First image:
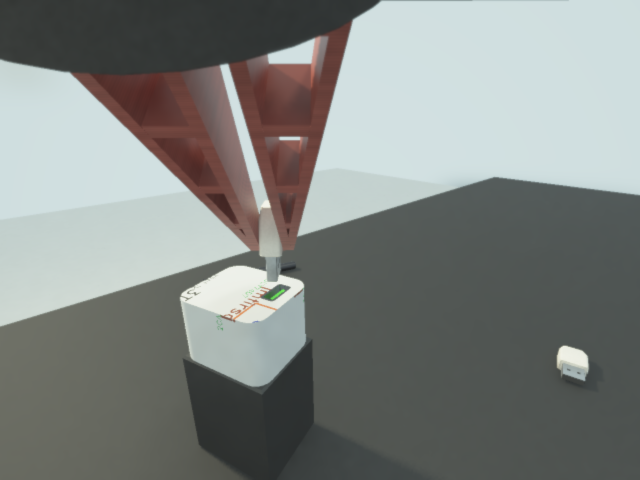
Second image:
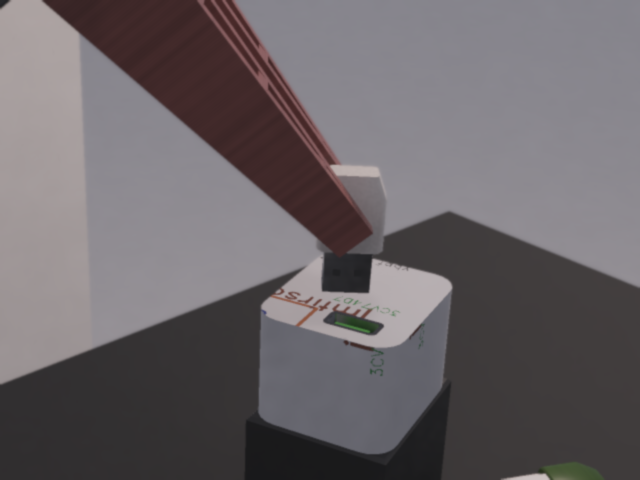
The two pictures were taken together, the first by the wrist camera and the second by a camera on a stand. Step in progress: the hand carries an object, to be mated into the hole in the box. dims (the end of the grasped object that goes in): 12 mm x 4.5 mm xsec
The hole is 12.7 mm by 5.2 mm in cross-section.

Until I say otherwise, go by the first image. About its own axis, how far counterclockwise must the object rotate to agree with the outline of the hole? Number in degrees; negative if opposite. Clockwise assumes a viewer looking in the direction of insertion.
-29
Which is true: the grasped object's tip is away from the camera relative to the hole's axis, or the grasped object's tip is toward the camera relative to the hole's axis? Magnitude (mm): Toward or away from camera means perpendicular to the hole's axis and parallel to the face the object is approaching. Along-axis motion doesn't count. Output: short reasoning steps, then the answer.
The first image: bottom at (274, 275), hole at (276, 292)
The second image: bottom at (344, 289), hole at (353, 323)
Let g be the gap along the axis, d the offset away from the first image's camera, and s the offset to the right in the first image
s ≈ -0.4 mm
In the first image it looks 7.2 mm out along the axis: 0.87 g + 0.49 d = 7.2
In the second image it looks -2.7 mm across the axis (right is positive): 0.97 d + 0.25 s = -2.7
Solving: g = 9.8 mm, d = -2.7 mm
Answer: Toward, 2.7 mm
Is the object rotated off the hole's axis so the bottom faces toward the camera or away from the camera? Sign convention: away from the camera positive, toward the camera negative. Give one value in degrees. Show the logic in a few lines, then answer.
If it were straight, the object would be seen about 64° from end-on
It's seen about 64° from end-on
Its back end leans 64 - 64 = 0°
Answer: 0
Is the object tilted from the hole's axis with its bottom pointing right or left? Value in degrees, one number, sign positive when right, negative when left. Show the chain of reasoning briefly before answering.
Bottom at (274, 275)
20 mm back along its center line: (272, 231)
If it were straight, that would be at (271, 232)
The difference has a component of 1.0 px right
At about 2.46 px/mm, that's 1.0 / 2.46 = 0.4 mm
Its back end leans asin(0.4 / 20) = 1° that way, so its bottom points left
Answer: -1
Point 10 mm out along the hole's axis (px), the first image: (274, 272)
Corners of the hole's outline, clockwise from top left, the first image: (262, 297), (279, 285), (288, 287), (272, 300)
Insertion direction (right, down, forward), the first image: [0.00, 0.94, 0.35]
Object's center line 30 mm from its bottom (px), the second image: (353, 178)
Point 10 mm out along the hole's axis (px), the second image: (355, 288)
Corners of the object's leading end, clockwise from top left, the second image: (320, 283), (368, 285), (369, 294), (321, 292)
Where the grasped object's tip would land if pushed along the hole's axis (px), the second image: (342, 323)
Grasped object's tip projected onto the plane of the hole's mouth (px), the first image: (275, 295)
